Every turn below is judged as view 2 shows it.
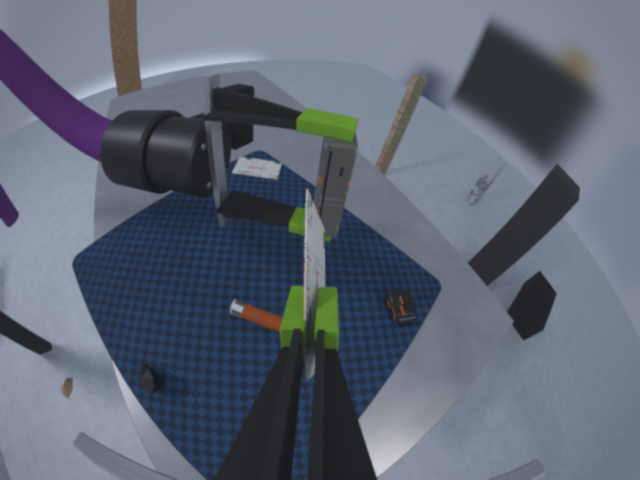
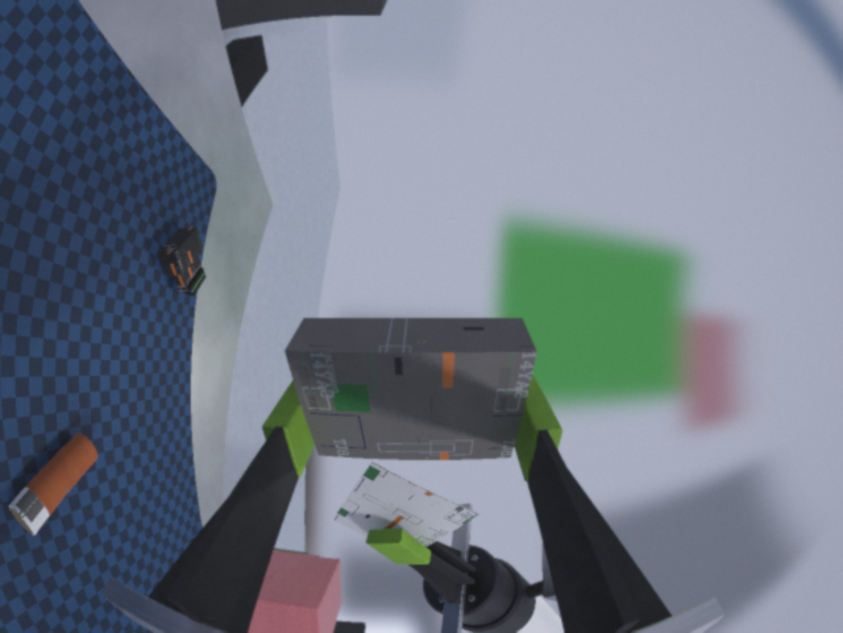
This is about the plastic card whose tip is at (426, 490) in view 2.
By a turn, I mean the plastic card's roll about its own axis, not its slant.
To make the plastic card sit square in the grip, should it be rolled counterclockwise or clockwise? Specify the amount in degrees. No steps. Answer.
Counterclockwise, 8.2°
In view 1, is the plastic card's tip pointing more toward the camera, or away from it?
Away
